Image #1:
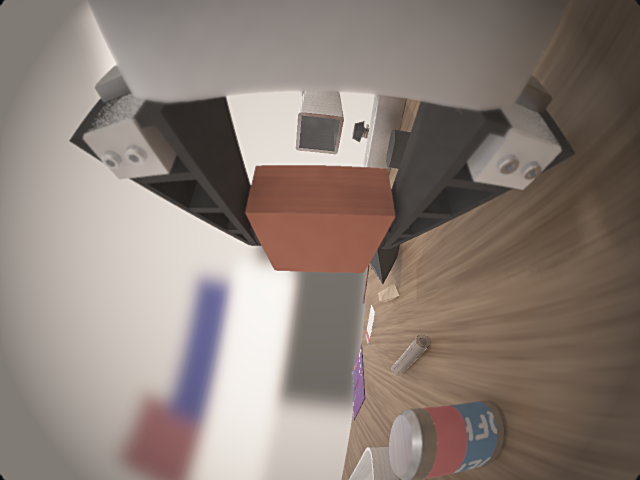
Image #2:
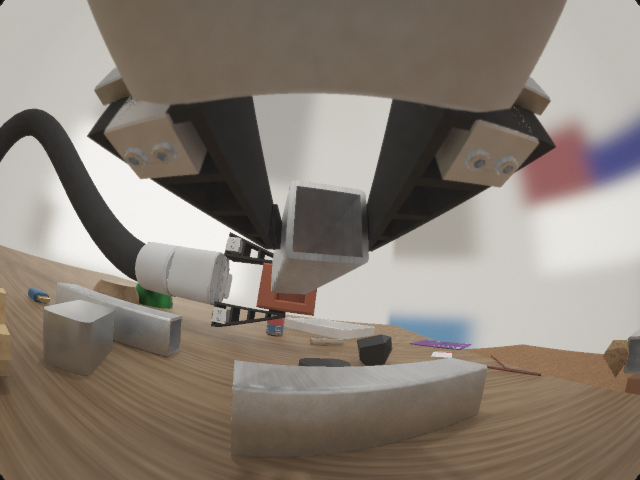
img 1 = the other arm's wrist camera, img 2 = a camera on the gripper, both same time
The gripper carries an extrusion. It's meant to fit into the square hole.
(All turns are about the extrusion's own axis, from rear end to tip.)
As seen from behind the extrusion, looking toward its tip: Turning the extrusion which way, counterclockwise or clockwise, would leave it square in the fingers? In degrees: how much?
0°

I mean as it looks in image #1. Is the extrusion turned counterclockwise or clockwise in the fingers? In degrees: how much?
0°
